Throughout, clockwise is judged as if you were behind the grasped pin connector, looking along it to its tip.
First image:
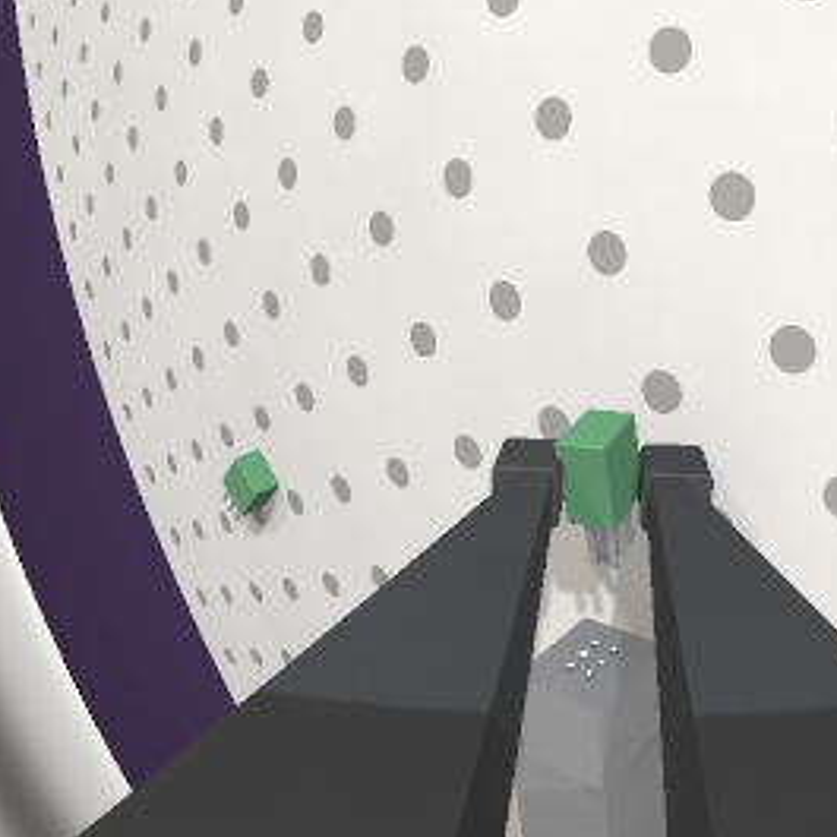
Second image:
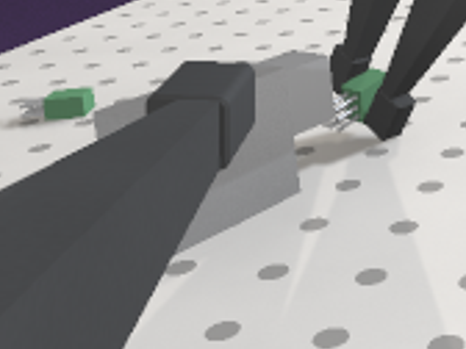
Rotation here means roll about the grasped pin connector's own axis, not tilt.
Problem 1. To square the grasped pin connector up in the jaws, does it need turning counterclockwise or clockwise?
counterclockwise
